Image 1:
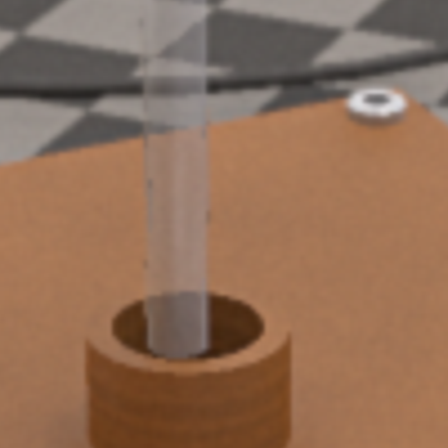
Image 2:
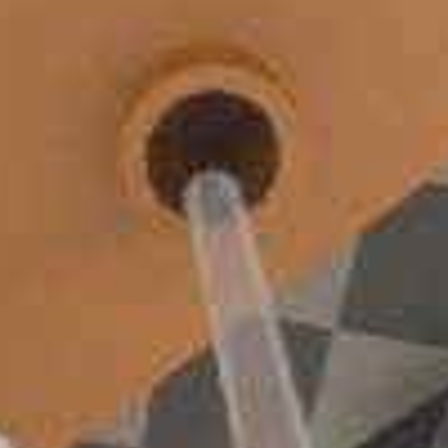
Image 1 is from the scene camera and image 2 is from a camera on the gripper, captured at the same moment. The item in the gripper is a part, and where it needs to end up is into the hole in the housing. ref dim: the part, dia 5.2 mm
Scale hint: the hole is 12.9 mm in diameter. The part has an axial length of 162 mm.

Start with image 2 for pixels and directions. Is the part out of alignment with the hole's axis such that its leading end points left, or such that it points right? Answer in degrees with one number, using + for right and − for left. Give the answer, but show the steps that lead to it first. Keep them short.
Leading end at (212, 197)
50 mm back along its center line: (259, 392)
If it were straight, that would be at (258, 389)
The difference has a component of 0.8 px right
At about 13.59 px/mm, that's 0.8 / 13.59 = 0.1 mm
Its back end leans asin(0.1 / 50) = 0° that way
Final answer: 0

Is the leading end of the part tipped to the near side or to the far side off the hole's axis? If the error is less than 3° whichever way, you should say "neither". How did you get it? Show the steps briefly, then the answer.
If it were straight, the part would be seen about 17° from end-on
It's seen about 17° from end-on
Its back end leans 17 - 17 = 0°
Final answer: neither

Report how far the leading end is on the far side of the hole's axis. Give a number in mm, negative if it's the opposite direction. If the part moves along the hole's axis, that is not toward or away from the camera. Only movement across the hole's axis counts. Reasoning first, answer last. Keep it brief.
Image 2: leading end at (212, 197), hole at (212, 157)
Image 1: leading end at (178, 344), hole at (188, 325)
Let g be the gap along the axis, d the offset away from image 2's camera, and s the offset to the right in image 2
s ≈ -0.9 mm
In image 2 it looks 3.6 mm out along the axis: 0.27 g + 0.96 d + 0.01 s = 3.6
In image 1 it looks -1.5 mm out along the axis: 0.89 g - 0.45 d + 0.01 s = -1.5
Solving: g = 0.2 mm, d = 3.7 mm
Final answer: 3.7

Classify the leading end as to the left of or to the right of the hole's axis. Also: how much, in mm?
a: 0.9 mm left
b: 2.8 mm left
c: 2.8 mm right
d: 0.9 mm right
a

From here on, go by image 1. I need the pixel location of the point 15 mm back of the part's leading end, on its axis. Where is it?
(176, 179)

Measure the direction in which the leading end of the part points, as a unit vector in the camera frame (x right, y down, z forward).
[-0.03, 0.87, 0.49]

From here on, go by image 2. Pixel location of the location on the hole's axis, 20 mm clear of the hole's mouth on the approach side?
(228, 220)

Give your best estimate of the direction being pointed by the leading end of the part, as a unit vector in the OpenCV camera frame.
[0.00, -0.45, 0.90]

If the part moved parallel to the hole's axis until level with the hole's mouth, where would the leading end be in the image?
(212, 197)

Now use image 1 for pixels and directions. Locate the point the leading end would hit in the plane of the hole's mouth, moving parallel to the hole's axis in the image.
(178, 345)
